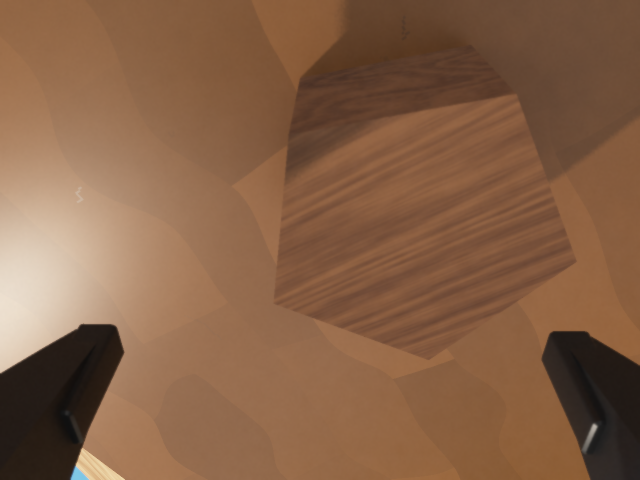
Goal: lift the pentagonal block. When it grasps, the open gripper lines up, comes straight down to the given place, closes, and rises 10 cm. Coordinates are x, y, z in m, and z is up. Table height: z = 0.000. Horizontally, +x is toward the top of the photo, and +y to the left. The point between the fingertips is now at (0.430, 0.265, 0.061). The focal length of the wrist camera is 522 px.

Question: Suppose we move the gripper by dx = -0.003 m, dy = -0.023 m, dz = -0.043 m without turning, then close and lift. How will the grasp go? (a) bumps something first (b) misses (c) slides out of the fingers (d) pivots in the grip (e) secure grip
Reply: e
